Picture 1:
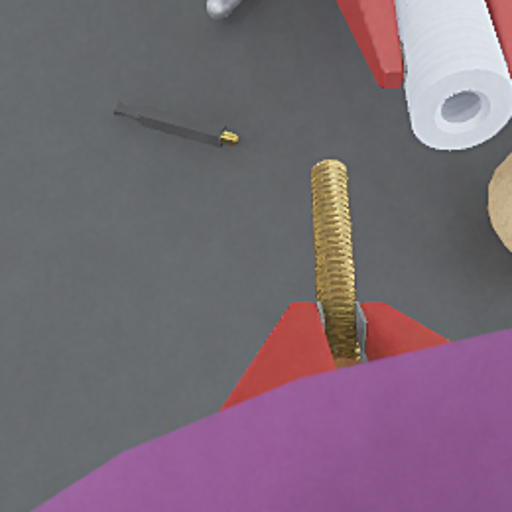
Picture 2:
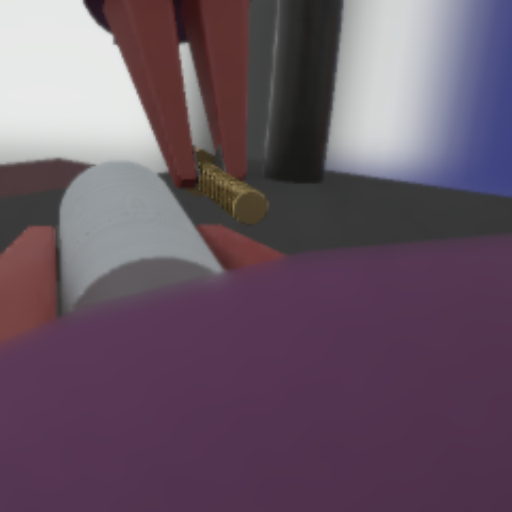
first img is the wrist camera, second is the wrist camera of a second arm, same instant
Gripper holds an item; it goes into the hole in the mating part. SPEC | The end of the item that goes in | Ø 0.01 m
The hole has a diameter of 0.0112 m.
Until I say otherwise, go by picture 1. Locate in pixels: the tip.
(328, 171)

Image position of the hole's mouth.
(462, 112)

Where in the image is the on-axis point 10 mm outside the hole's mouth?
(468, 136)

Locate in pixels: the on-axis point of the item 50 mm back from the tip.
(338, 337)

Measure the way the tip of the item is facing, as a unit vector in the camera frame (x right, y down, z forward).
[0.02, -0.88, 0.48]

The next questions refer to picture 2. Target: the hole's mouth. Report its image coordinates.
(117, 217)

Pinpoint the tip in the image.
(250, 208)

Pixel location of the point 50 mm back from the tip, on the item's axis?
(206, 177)

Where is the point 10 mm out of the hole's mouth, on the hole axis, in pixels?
(113, 205)

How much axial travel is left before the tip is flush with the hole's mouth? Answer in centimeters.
1.91 cm

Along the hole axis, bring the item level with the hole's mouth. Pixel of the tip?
(273, 230)

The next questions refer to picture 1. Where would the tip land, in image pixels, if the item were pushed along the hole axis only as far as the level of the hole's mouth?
(326, 123)

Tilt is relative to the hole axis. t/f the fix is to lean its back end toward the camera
true

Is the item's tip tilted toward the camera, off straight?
Yes.

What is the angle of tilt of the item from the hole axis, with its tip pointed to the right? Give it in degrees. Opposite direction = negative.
1

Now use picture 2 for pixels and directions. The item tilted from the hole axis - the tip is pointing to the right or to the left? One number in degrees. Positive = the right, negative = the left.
0

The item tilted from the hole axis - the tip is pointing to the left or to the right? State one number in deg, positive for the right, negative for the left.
0
